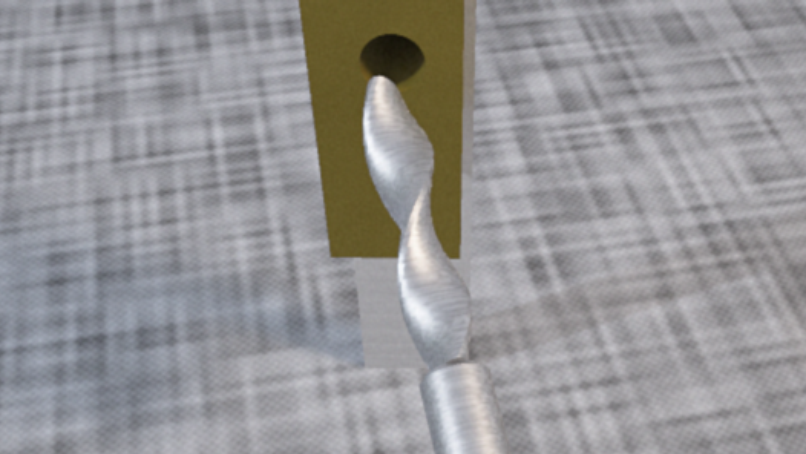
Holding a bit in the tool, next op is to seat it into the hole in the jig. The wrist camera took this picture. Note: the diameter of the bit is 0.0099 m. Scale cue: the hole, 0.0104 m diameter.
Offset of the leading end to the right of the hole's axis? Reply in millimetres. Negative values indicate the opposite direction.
-0.7
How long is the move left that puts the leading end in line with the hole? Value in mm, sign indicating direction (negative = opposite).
-0.7
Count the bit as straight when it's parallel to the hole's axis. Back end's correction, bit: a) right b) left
b
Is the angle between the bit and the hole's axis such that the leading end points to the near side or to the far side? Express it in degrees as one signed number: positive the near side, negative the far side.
15
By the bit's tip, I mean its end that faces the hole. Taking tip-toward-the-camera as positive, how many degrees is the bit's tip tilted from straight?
15 degrees
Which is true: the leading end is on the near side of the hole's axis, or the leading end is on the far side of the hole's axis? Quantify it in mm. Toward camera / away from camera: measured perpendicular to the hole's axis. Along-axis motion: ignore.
near side, 0.1 mm
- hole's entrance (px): (392, 63)
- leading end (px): (385, 96)
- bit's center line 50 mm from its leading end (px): (459, 397)
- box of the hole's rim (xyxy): [359, 33, 425, 92]
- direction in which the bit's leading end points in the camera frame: [-0.22, -0.92, 0.33]
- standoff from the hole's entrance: 8.4 mm
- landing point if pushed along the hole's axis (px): (388, 63)
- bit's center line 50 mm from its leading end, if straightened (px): (362, 345)
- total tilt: 22°
